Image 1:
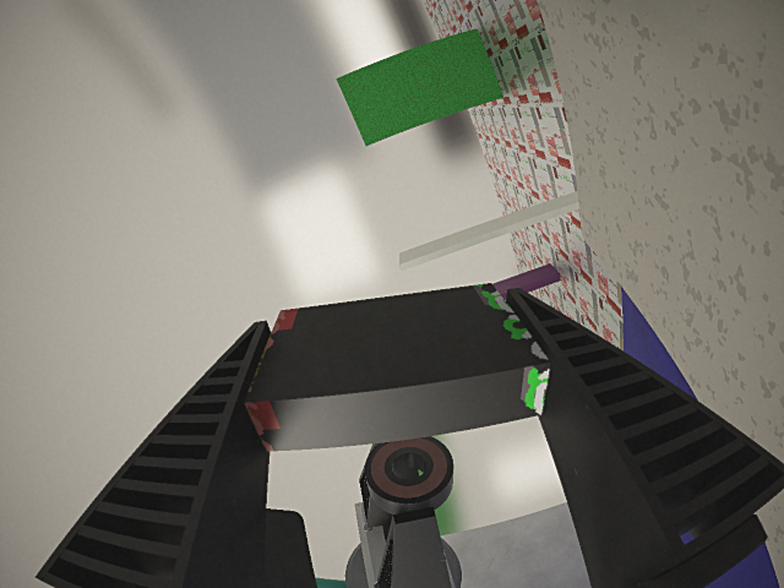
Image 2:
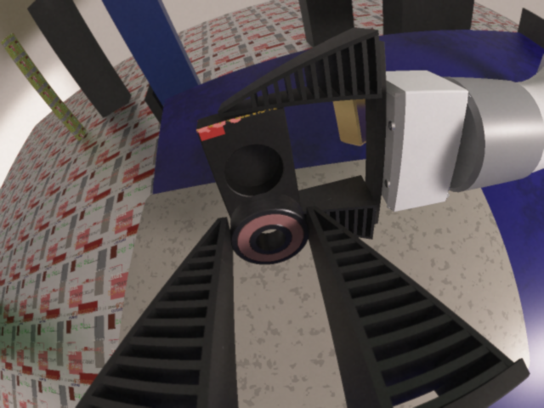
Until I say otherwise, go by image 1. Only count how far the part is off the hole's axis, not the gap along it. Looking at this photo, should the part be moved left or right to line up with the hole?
It should be moved left.
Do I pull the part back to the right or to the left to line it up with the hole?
left
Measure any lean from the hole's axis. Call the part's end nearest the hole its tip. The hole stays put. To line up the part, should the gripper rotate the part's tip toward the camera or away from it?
Rotate the tip 2.6° away from the camera.
